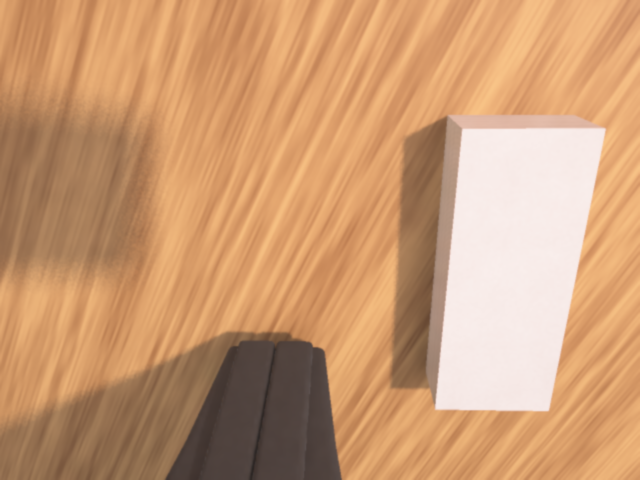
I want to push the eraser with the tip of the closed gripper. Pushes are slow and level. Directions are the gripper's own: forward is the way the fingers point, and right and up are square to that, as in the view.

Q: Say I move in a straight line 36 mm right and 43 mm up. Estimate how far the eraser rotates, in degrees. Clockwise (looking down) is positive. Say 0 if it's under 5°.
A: 19
